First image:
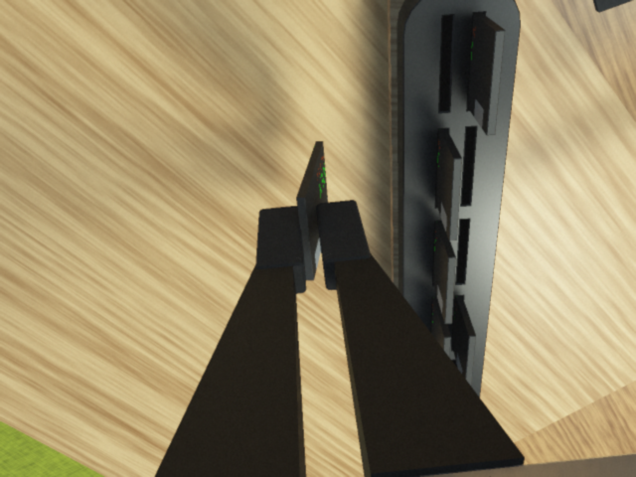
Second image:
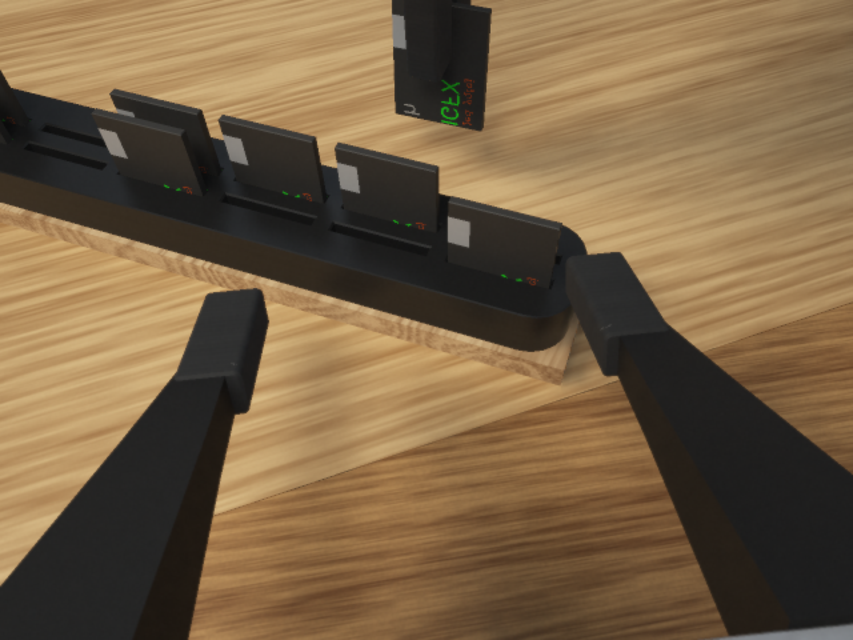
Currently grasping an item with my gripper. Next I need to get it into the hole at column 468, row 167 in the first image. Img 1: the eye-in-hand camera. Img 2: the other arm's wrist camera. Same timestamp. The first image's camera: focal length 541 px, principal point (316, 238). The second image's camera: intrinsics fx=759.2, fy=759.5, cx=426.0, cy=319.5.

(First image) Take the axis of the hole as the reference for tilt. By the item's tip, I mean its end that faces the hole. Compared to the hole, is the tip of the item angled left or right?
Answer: Right.
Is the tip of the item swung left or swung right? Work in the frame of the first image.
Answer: It's swung right.
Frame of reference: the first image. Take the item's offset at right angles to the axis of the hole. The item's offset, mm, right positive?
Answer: -41 mm
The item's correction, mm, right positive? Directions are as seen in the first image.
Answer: 41 mm
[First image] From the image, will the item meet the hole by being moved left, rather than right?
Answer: No
